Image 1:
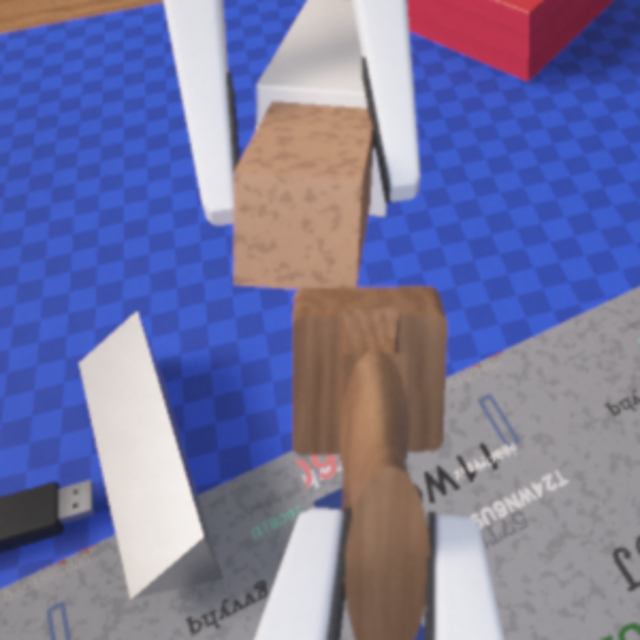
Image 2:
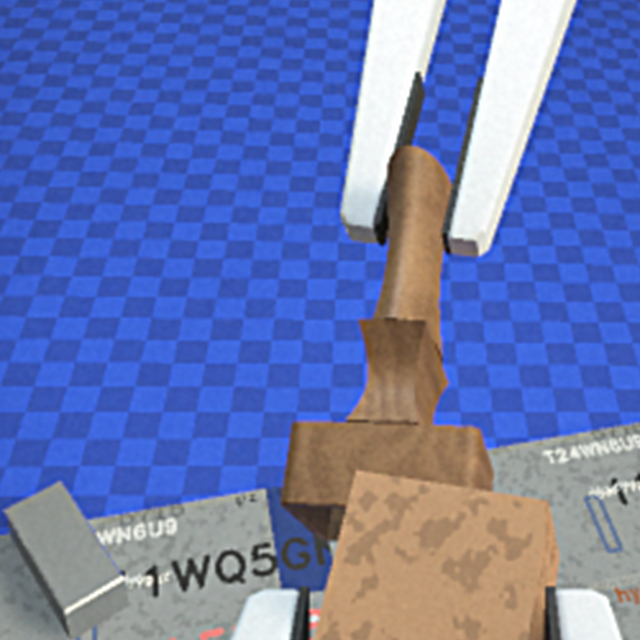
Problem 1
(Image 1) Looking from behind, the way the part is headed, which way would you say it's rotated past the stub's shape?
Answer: Counterclockwise.
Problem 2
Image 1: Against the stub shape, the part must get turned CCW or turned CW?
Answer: CW
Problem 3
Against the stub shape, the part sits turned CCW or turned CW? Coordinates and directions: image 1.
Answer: CCW
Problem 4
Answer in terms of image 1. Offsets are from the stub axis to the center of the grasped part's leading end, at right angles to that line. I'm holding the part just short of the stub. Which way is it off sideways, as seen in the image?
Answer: Right.
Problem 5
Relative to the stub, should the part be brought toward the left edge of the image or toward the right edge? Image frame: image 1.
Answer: It should be brought toward the left edge.
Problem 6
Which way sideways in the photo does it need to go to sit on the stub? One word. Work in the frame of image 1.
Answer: left
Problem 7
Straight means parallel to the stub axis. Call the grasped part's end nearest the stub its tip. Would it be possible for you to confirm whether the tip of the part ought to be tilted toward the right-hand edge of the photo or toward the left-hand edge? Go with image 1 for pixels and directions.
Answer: It ought to be tilted toward the right-hand edge.
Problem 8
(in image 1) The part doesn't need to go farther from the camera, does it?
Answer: No, it doesn't.
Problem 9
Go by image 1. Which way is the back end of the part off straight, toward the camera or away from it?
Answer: Toward the camera, by 6°.
